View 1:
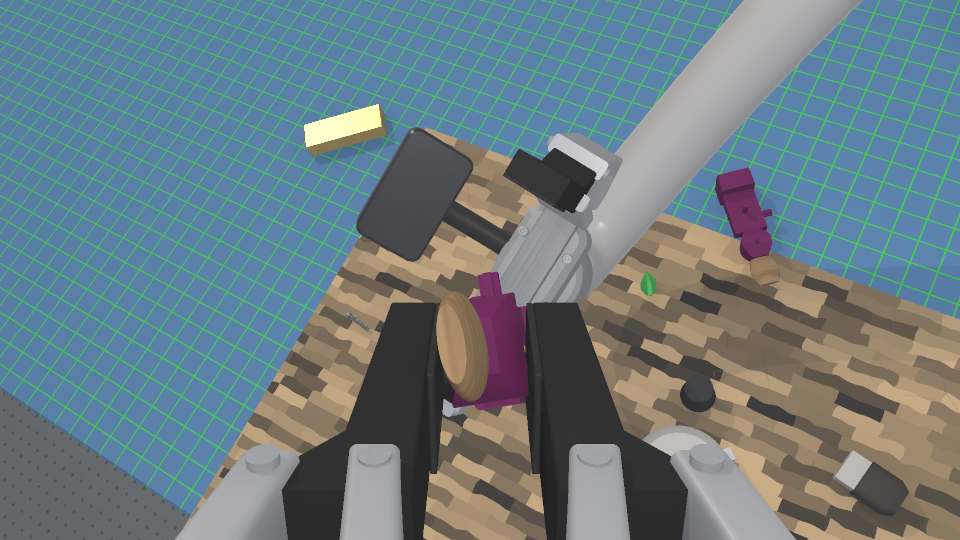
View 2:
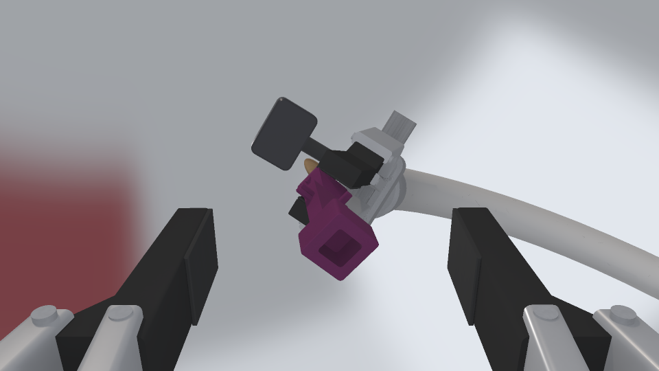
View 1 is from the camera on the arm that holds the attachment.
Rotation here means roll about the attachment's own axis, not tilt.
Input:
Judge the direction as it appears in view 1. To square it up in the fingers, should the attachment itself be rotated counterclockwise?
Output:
No
